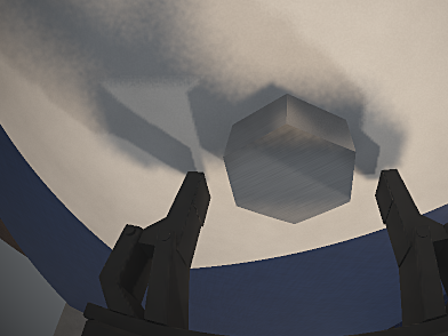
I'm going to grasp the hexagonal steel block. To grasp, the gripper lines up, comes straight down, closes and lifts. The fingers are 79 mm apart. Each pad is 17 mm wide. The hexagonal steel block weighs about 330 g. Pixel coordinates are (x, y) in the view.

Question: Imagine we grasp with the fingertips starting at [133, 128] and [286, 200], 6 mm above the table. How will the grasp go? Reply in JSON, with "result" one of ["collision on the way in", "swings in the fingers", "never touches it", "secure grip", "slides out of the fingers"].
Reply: {"result": "collision on the way in"}
